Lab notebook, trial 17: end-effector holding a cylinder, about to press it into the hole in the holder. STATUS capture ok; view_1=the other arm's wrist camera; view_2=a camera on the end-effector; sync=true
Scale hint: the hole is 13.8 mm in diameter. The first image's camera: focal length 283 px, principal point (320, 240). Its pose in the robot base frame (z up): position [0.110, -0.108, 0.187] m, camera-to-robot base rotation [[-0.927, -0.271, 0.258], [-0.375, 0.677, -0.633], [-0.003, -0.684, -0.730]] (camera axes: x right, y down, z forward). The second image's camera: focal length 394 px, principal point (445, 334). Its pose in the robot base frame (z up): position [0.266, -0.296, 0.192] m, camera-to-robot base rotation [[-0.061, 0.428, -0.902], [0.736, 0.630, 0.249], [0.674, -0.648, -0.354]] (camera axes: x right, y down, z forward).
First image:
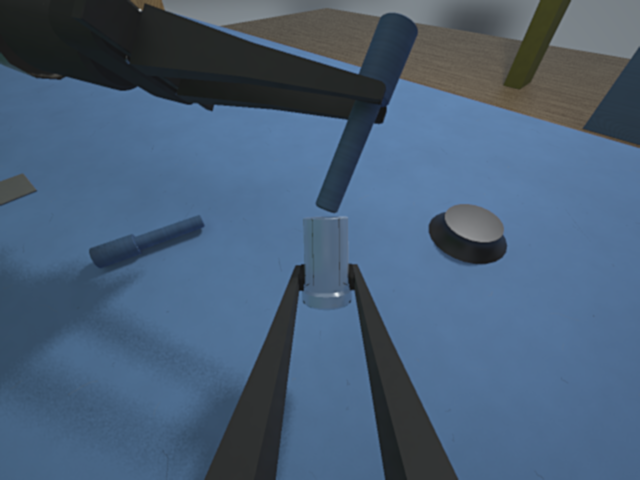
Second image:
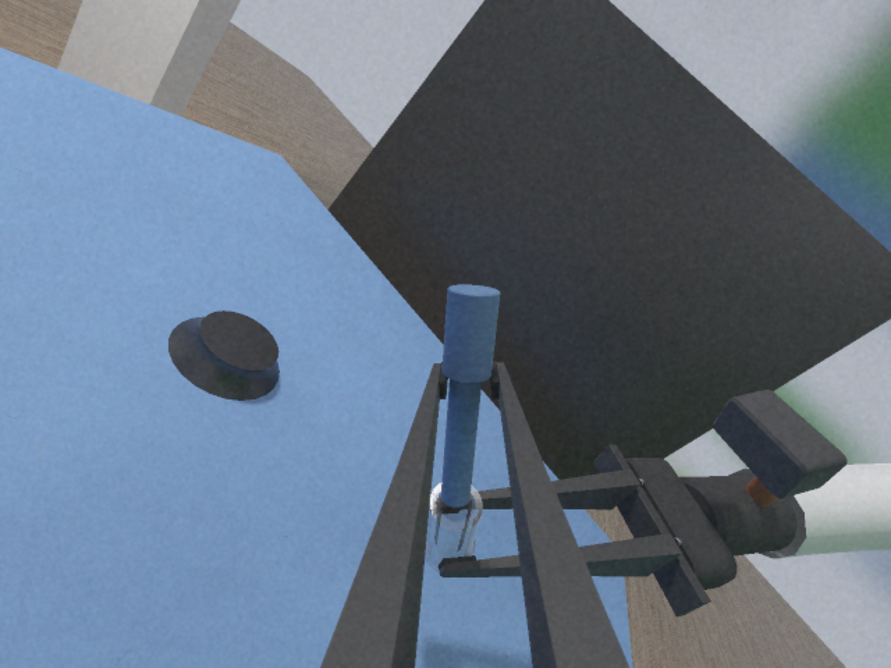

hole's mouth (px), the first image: (325, 217)
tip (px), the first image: (325, 209)
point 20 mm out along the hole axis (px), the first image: (324, 176)
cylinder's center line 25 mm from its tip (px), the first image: (344, 161)
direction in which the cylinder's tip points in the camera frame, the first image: [-0.37, 0.91, 0.20]
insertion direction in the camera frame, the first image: [0.02, 0.99, 0.13]
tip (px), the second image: (455, 498)
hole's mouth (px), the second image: (456, 503)
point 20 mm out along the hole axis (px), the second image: (460, 478)
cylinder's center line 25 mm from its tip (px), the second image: (460, 445)
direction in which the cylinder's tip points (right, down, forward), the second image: [-0.07, 0.95, 0.29]
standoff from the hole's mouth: 4 mm
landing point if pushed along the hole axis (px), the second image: (454, 503)
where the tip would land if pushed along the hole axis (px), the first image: (325, 217)
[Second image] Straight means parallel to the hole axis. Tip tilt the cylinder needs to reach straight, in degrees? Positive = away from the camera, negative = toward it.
+23°
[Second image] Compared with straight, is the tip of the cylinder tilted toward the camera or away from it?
The tip is tilted 23° toward the camera.
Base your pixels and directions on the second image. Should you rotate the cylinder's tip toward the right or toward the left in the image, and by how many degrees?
Toward the left, 5°
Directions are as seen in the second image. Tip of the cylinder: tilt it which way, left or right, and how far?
5° to the left
